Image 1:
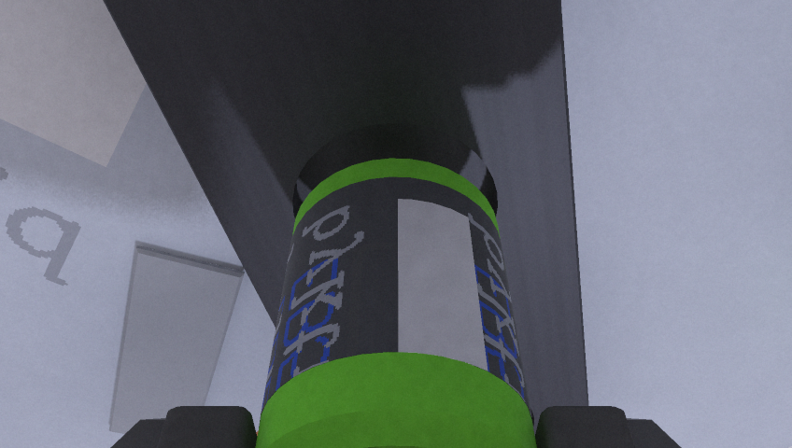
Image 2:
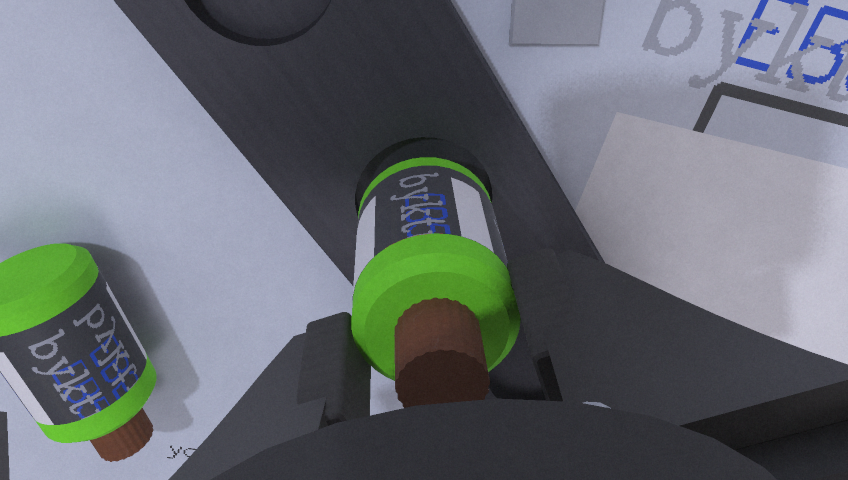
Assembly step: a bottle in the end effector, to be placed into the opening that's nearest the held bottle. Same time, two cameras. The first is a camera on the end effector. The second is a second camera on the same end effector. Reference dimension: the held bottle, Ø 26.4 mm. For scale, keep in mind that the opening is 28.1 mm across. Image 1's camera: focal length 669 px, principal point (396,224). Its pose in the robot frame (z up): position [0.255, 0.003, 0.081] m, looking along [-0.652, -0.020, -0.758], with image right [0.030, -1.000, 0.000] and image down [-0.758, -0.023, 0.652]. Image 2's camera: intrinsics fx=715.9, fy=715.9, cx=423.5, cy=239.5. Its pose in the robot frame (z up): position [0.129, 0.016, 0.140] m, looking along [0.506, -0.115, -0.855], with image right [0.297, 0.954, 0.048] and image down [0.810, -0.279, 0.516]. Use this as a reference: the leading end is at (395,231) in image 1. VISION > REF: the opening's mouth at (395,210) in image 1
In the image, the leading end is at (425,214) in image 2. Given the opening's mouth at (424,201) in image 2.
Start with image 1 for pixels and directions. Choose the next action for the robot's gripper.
It's lined up and straight, so guide it straight in.
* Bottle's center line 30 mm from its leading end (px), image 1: (395,435)
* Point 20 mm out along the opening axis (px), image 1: (395,321)
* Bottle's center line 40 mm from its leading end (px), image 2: (438,341)
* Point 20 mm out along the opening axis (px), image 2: (429,253)
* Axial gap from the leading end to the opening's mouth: 4.8 mm
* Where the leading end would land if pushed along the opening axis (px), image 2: (424,202)
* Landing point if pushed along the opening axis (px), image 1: (395,208)
